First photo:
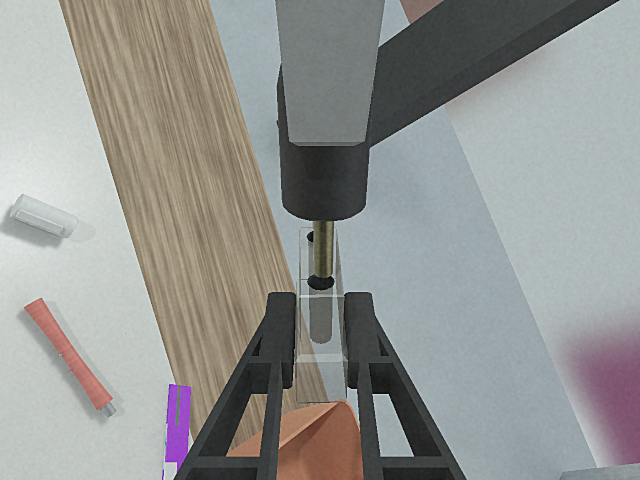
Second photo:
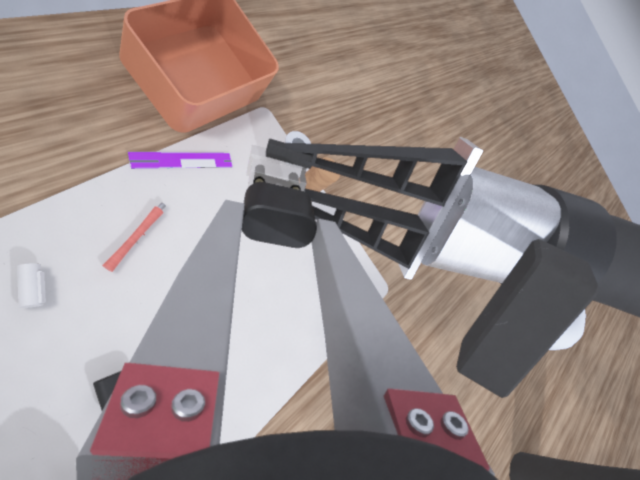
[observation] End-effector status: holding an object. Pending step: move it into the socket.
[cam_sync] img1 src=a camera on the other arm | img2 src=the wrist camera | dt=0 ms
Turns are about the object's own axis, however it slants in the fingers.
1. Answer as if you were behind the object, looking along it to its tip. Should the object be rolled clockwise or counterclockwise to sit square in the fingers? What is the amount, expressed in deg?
0°
